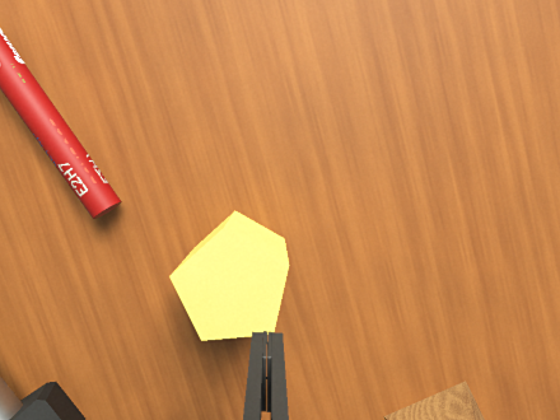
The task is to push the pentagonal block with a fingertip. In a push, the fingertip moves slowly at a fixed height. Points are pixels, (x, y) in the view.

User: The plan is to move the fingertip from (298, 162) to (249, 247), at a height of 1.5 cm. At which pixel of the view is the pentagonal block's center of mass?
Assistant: (236, 271)

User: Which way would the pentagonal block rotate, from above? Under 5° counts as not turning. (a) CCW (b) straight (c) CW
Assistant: b
